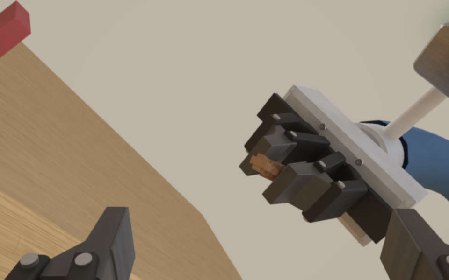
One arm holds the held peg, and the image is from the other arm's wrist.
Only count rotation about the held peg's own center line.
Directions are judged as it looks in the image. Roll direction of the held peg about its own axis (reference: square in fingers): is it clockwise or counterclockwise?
counterclockwise

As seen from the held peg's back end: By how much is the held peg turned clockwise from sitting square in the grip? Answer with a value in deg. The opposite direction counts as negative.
25

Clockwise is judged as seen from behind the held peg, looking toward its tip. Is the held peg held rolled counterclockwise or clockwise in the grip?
clockwise
